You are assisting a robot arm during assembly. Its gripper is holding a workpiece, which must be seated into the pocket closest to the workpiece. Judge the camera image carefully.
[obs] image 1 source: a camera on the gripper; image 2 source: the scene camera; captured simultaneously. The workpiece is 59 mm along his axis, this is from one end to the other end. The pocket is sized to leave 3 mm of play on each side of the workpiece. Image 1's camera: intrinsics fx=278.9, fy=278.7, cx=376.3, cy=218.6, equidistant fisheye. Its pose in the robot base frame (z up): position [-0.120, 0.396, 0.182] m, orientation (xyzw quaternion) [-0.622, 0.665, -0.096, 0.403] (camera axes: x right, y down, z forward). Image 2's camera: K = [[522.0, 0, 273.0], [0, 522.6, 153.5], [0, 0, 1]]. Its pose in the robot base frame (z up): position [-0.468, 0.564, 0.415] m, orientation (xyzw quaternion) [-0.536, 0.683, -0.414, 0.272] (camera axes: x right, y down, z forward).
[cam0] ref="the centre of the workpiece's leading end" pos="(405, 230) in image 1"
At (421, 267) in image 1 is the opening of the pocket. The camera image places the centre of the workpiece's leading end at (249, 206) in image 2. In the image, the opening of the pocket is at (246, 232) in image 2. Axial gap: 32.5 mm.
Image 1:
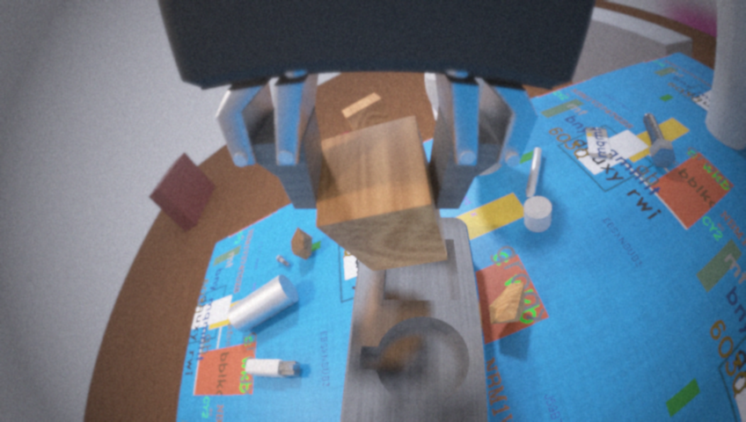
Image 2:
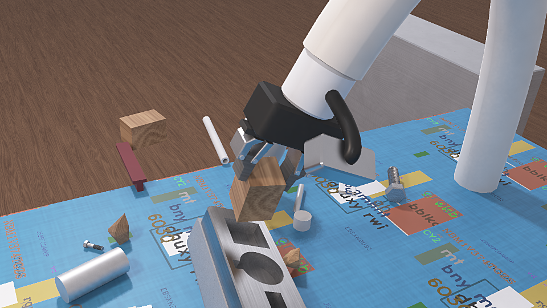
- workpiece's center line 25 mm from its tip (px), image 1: (393, 209)
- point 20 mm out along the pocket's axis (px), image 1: (424, 248)
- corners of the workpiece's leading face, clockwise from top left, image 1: (369, 205), (436, 192), (447, 259), (372, 271)
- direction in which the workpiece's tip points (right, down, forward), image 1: [0.31, 0.41, 0.86]
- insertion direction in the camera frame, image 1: [0.05, 0.67, 0.74]
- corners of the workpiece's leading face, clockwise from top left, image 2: (228, 193), (261, 192), (271, 220), (236, 222)
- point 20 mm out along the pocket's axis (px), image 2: (254, 218)
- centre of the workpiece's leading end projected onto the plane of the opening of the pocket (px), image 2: (238, 230)
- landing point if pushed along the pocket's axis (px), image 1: (404, 264)
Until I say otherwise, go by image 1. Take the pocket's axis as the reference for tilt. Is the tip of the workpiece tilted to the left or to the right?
The tip is tilted to the right.
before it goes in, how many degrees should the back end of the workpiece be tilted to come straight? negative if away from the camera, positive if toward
-18.4°
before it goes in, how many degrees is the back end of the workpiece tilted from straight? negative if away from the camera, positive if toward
+18.4°
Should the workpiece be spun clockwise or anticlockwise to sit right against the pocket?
clockwise
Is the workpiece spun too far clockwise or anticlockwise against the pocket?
anticlockwise
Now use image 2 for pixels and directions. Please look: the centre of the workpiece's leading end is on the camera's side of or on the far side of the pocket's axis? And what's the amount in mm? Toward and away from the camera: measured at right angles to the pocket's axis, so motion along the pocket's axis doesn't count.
3.6 mm to the camera's side
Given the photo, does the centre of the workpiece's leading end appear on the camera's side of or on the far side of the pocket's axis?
camera's side
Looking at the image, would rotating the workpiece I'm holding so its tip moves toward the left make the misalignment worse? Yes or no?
No
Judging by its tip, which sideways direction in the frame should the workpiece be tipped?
Left
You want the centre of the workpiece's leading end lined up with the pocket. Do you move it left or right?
right
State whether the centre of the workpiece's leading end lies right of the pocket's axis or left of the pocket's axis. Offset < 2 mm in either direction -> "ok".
left
